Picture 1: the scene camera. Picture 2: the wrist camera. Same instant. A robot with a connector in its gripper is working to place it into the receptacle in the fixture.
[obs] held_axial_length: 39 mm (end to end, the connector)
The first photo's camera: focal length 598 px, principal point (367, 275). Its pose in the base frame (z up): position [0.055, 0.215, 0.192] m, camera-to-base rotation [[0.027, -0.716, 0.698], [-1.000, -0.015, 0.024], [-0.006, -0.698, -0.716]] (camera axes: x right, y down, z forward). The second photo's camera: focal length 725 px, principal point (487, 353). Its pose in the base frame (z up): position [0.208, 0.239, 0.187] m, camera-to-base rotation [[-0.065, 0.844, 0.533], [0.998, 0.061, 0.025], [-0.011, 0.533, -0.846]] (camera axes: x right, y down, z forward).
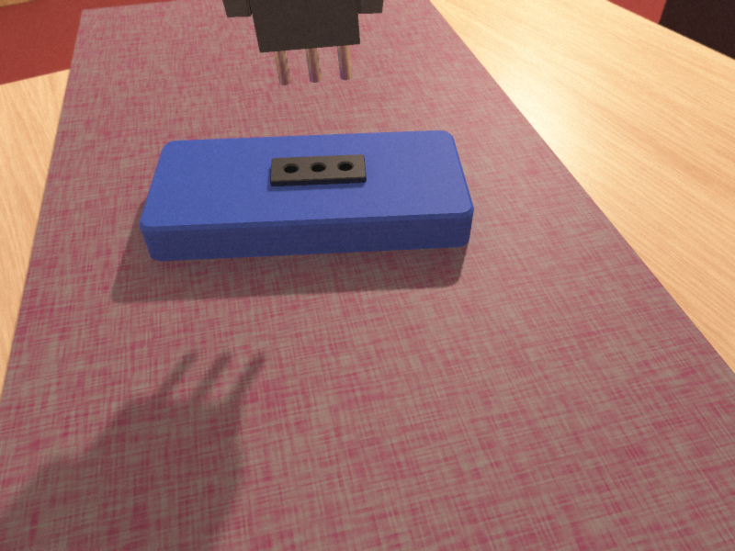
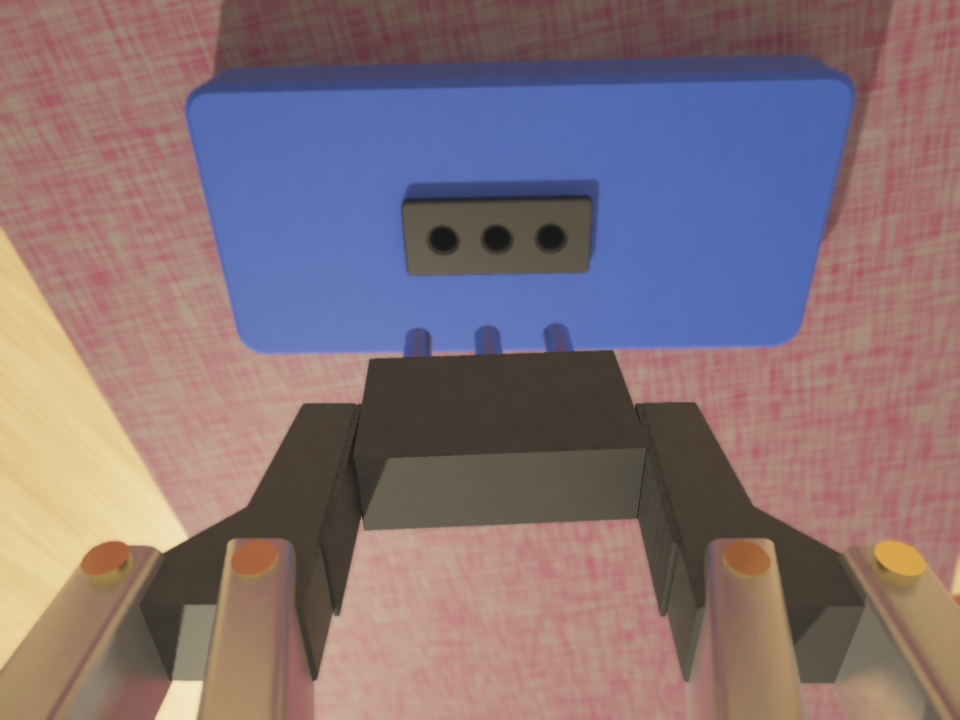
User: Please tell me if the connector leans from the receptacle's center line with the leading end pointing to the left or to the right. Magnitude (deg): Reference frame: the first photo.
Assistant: right, 3°

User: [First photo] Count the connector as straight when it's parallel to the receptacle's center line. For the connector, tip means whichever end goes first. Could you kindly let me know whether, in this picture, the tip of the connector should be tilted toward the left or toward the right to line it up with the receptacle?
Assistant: The tip should be tilted toward the left.

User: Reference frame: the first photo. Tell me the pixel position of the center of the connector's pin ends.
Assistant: (315, 79)

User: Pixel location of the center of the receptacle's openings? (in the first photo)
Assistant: (318, 167)

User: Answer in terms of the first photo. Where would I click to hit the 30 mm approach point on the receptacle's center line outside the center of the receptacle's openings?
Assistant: (313, 105)

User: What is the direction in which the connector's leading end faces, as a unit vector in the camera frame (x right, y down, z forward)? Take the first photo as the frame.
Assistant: [0.07, 0.70, 0.72]

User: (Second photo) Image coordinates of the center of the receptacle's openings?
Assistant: (497, 239)

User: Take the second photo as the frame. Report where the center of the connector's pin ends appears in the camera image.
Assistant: (487, 336)

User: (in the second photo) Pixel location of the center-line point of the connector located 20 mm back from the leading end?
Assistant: (493, 404)

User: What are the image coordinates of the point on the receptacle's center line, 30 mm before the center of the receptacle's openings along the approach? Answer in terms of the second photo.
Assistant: (497, 303)

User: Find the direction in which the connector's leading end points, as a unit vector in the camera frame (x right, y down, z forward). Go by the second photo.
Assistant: [-0.05, -0.53, 0.84]

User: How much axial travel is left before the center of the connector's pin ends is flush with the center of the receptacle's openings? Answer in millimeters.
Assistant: 40.9 mm

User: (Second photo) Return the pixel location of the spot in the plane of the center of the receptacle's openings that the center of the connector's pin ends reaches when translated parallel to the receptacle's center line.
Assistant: (489, 242)

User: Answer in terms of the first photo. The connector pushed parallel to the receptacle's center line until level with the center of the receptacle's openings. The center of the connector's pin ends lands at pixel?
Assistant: (322, 166)

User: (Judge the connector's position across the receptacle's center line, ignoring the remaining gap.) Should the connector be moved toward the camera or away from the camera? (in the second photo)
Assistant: toward the camera
